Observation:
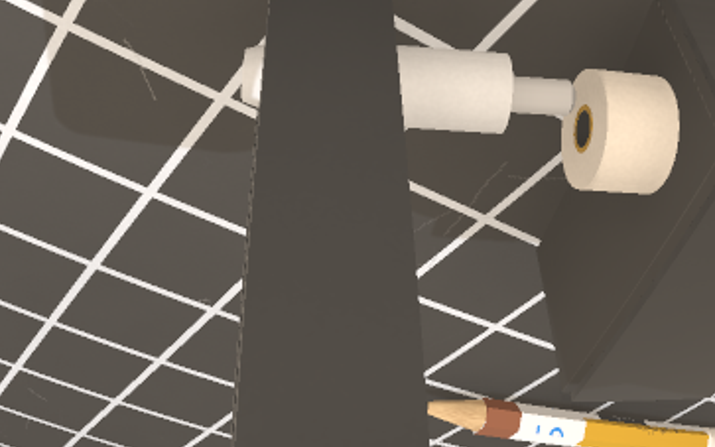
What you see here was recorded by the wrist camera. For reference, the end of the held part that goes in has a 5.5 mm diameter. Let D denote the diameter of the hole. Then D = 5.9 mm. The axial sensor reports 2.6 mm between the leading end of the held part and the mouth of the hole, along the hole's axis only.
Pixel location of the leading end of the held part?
[572, 98]
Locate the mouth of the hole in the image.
[583, 128]
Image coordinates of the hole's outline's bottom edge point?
[581, 147]
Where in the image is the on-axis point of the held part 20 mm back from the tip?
[444, 89]
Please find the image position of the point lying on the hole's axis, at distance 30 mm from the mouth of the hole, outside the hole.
[394, 111]
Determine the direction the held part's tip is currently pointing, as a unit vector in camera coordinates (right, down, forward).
[1.00, 0.07, 0.02]
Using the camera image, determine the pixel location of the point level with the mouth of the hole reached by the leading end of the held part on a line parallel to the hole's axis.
[587, 100]
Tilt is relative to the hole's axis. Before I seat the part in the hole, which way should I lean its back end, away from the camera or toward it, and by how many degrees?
Toward the camera, by 4 degrees.
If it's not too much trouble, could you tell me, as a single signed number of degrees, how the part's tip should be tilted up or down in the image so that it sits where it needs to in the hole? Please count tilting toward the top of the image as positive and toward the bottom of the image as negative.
-2°
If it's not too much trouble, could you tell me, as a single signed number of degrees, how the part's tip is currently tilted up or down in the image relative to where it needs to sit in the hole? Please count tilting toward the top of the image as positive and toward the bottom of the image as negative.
+2°
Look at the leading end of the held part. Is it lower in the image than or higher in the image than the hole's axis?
Higher
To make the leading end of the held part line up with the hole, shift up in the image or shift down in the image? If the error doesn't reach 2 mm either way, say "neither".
Down
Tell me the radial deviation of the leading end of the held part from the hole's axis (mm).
5
